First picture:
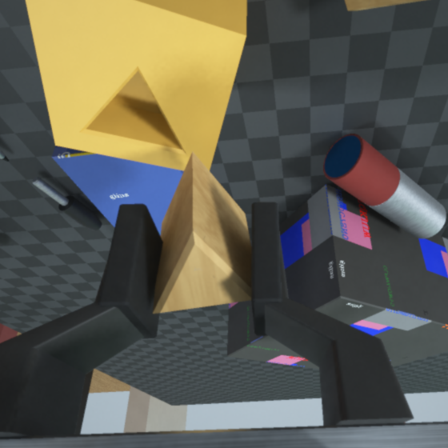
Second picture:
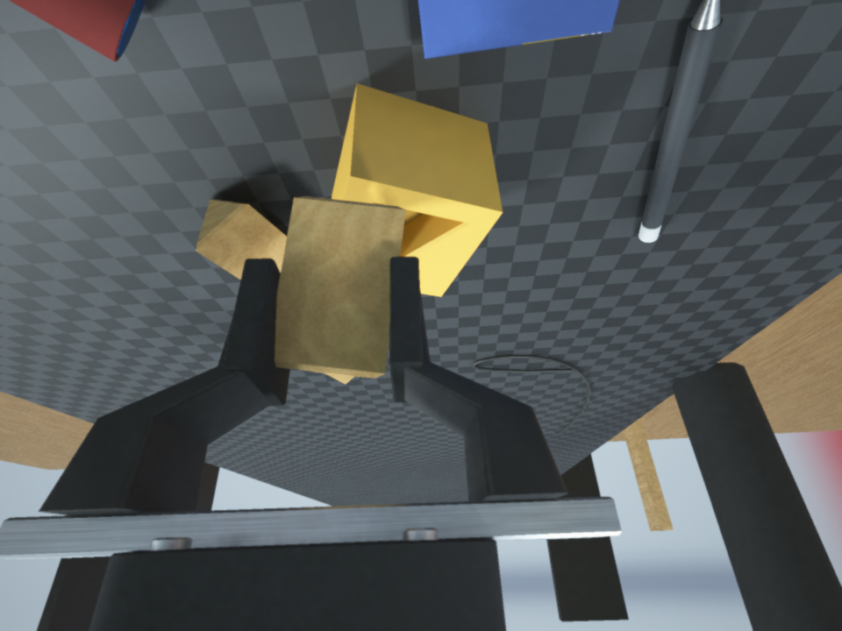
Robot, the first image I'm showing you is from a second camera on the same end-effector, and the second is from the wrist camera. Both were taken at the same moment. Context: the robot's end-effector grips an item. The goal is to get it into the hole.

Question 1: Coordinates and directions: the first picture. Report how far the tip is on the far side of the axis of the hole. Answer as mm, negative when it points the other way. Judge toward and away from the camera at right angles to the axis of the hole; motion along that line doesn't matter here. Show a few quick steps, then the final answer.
The first picture: tip at (200, 195), hole at (136, 121)
The second picture: tip at (355, 212), hole at (413, 232)
Let g be the gap along the axis, d the offset away from the first picture's camera, and s the offset to the right in the first picture
s ≈ 20.1 mm
In the first picture it looks 14.8 mm out along the axis: 0.69 g + 0.72 d - 0.09 s = 14.8
In the second picture it looks -5.3 mm out along the axis: 0.76 g - 0.61 d - 0.22 s = -5.3
Solving: g = 9.8 mm, d = 13.7 mm
Answer: 13.7
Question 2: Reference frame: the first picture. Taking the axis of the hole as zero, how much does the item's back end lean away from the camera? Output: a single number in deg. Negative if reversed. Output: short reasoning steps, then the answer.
If it were straight, the item would be seen about 52° from end-on
It's seen about 31° from end-on
Its back end leans 52 - 31 = 21° toward the camera, so its tip points away from the camera
Answer: -21
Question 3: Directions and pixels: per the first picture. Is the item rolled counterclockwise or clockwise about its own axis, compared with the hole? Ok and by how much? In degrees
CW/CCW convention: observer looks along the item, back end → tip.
counterclockwise, 18°
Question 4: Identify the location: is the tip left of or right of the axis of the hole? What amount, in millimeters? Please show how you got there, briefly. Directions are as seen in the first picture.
Tip at (200, 195), hole at (136, 121)
Gap along the axis ≈ 10.0 mm
Pushed straight in, it lands at (202, 170)
Its miss has a component of 72.6 px right
Scale that way ≈ 3.62 px/mm
Offset = 72.6 / 3.62 = 20.1 mm
Answer: right, 20.1 mm
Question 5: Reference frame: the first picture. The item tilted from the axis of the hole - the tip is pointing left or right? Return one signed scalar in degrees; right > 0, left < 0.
-1
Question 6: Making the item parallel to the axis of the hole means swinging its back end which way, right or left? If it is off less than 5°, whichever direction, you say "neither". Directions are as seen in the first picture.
neither
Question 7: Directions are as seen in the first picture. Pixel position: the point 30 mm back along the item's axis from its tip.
(202, 260)
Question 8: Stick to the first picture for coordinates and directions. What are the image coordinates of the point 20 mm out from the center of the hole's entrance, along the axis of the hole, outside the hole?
(123, 178)
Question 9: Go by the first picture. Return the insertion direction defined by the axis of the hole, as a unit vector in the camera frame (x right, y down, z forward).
[-0.04, -0.86, 0.50]
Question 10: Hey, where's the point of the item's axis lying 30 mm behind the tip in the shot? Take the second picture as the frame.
(337, 332)
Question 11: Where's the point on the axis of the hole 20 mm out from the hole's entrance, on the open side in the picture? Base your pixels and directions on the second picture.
(415, 288)
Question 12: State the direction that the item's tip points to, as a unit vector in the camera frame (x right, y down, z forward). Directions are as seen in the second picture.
[0.11, -0.98, 0.17]
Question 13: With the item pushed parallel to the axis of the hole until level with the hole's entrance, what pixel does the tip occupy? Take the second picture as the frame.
(356, 183)
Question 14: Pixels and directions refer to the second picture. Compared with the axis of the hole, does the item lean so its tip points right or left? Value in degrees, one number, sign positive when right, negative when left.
7
